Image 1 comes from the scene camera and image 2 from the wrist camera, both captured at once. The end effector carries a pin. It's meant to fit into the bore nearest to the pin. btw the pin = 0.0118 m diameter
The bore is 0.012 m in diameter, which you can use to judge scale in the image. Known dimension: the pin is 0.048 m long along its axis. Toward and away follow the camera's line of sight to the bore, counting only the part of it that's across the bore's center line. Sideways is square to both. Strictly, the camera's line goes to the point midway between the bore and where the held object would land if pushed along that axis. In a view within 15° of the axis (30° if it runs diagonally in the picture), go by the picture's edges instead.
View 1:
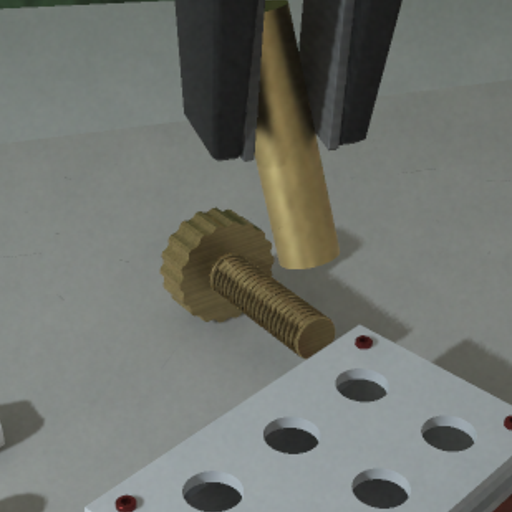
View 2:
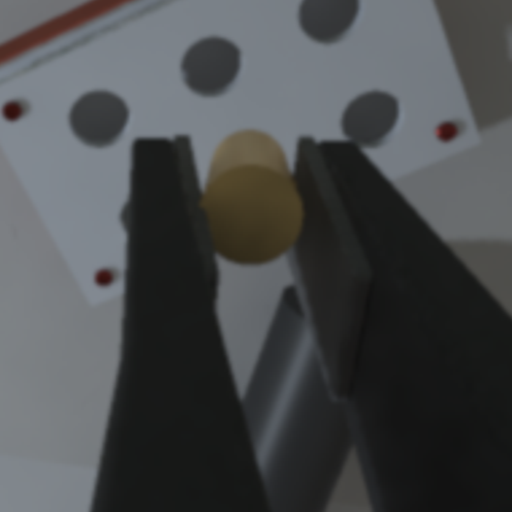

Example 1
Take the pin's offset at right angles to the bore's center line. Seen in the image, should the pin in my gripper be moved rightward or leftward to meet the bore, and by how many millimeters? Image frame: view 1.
Leftward, 1 mm
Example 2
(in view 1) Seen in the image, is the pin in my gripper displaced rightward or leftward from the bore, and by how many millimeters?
Rightward, 1 mm
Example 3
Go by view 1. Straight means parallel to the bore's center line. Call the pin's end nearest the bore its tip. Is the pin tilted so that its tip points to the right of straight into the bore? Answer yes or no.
yes
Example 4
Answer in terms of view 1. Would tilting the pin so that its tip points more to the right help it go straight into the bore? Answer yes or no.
no
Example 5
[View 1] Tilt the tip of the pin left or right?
Left
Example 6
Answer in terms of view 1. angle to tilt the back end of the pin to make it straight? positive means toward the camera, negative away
+12°
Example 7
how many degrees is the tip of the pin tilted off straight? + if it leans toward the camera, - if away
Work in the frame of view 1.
+12°
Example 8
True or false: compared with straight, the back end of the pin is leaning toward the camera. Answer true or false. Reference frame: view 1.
false
